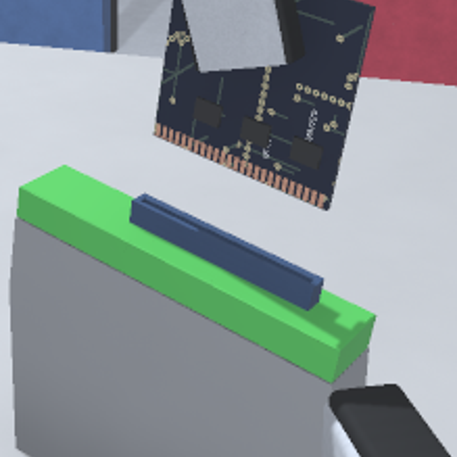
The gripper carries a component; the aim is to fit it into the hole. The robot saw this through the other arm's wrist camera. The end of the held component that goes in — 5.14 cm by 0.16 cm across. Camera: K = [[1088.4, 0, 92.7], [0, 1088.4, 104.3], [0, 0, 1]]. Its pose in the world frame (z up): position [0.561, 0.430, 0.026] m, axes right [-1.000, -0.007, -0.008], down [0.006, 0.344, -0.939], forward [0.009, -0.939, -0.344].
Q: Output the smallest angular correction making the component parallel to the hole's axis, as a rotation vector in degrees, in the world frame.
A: [0, 0, 0]
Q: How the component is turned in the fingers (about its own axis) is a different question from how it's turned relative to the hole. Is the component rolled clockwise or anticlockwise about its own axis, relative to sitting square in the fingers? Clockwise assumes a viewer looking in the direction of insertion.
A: clockwise
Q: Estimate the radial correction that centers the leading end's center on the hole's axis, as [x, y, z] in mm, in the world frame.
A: [0.2, 0.0, 0.0]
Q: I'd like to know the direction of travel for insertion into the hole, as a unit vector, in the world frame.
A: [0.11, -0.09, -0.99]
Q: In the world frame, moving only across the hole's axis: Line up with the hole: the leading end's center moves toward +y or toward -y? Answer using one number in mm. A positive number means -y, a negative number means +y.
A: 0.0
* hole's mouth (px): (224, 237)
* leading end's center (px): (237, 170)
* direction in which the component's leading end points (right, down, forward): [-0.10, 0.90, 0.43]
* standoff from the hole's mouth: 19.9 mm
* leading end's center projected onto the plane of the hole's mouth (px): (224, 237)
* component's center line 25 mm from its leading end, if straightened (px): (253, 80)
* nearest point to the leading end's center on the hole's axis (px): (236, 170)
